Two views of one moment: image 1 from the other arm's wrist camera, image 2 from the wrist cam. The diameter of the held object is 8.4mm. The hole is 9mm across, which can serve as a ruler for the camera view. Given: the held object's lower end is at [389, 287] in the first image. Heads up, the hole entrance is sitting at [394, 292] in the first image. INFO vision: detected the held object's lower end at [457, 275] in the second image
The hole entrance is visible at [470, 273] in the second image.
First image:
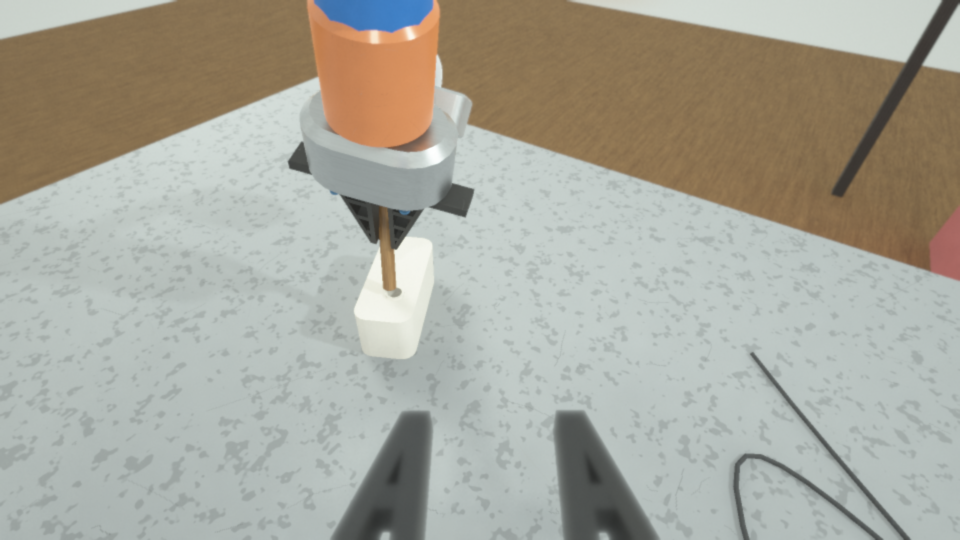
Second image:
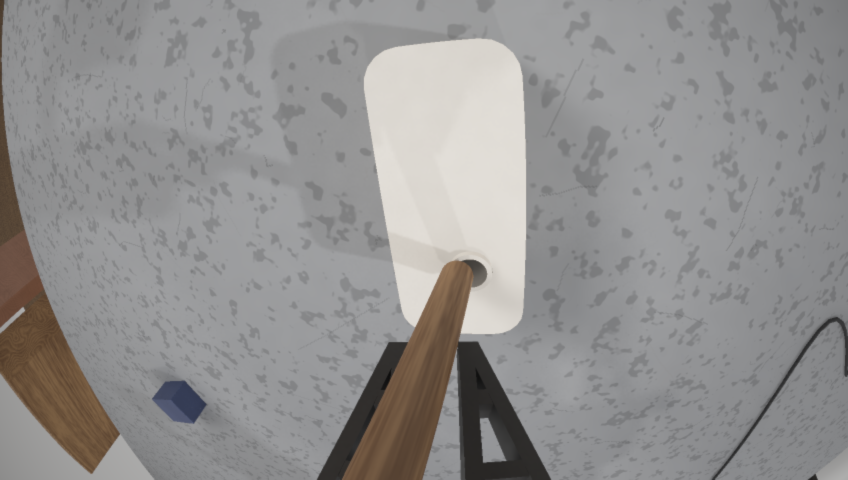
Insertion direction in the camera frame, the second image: [0.17, -0.48, 0.86]
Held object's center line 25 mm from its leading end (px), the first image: [387, 251]
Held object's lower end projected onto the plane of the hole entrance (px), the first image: [390, 290]
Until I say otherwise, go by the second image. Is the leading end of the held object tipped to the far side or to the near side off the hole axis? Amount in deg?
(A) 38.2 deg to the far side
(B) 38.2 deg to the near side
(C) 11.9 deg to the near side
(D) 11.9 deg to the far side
D
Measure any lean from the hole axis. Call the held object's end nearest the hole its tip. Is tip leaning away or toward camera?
away
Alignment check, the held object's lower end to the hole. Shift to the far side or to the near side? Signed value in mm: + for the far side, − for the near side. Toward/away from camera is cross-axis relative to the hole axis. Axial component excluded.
1
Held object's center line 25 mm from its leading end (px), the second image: [440, 322]
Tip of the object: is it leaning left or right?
Right.
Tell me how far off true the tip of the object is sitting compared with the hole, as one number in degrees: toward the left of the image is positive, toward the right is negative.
-3.0°
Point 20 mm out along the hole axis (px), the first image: [391, 267]
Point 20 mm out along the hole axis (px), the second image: [463, 324]
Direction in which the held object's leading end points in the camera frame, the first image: [-0.03, 0.87, 0.49]
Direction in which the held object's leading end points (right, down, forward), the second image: [0.21, -0.28, 0.94]
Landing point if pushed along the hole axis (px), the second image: [458, 270]
